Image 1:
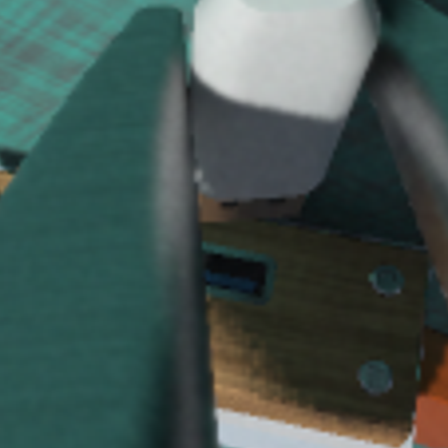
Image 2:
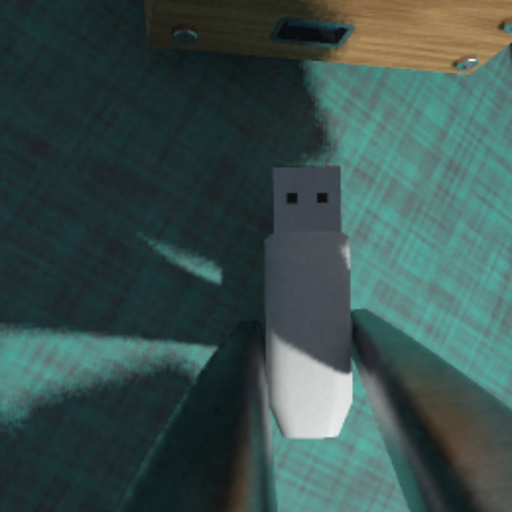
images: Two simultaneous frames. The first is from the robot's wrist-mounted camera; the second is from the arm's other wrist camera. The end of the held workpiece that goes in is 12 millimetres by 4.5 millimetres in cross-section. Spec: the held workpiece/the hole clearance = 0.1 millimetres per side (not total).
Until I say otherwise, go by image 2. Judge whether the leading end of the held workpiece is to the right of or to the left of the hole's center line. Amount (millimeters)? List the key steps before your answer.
Leading end at [305, 170], hole at [312, 33]
Gap along the axis ≈ 24.0 mm
Pushed straight in, it lands at [291, 35]
Its miss has a component of 20.6 px left
Scale that way ≈ 5.67 px/mm
Offset = 20.6 / 5.67 = 3.6 mm
Answer: Left, 3.6 mm

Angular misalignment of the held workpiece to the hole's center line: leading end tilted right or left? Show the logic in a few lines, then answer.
Leading end at [305, 170]
30 mm back along its center line: [308, 338]
If it were straight, that would be at [322, 337]
The difference has a component of 14.1 px left
At about 5.62 px/mm, that's 14.1 / 5.62 = 2.5 mm
Its rear end leans asin(2.5 / 30) = 5° that way, so its leading end points right
Answer: Right

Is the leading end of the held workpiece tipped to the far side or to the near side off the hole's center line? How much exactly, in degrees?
Far side, 2°

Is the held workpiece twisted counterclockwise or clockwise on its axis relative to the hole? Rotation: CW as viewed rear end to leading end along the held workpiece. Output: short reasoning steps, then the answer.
Across its leading end, its midline runs from [272, 170] to [339, 169]
Matched to the hole, that would run from [273, 166] to [336, 173]
So it's rolled about 18° counterclockwise
Answer: Counterclockwise
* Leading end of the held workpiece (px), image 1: [246, 201]
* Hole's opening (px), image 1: [222, 271]
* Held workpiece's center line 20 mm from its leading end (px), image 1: [262, 130]
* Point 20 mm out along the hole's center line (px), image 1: [216, 219]
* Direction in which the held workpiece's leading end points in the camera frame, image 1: [-0.05, 0.51, 0.86]
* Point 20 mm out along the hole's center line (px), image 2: [323, 145]
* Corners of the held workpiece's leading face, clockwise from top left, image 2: [272, 165], [341, 165], [337, 174], [272, 175]
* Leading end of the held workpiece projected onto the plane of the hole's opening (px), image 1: [248, 267]
